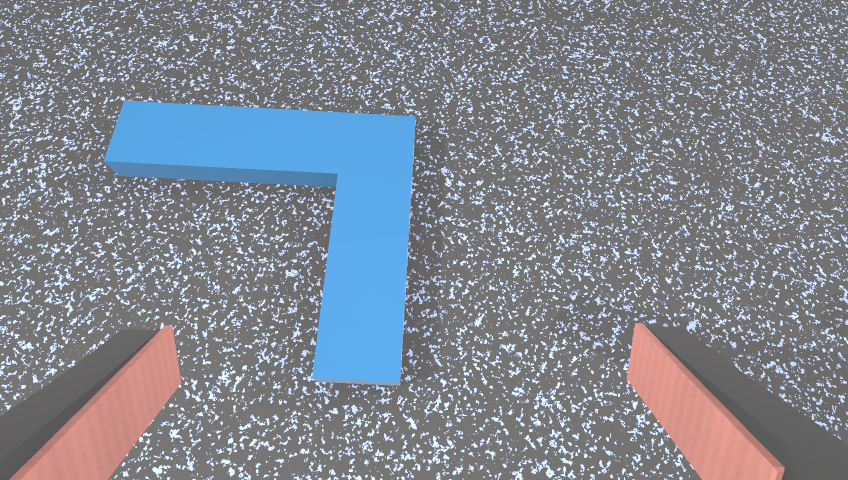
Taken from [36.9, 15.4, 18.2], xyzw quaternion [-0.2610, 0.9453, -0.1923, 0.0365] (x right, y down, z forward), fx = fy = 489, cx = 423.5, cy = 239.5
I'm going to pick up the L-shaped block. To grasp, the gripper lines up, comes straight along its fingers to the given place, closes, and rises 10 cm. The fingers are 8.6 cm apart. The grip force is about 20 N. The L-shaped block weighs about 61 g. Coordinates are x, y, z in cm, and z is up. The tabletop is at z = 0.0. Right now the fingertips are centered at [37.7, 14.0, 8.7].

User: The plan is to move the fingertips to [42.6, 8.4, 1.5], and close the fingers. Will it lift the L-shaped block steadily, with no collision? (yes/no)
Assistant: no

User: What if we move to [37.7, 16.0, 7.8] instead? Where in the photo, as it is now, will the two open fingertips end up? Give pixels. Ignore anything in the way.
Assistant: [130, 451] and [573, 445]

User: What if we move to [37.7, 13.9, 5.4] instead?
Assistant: [240, 374] and [579, 371]
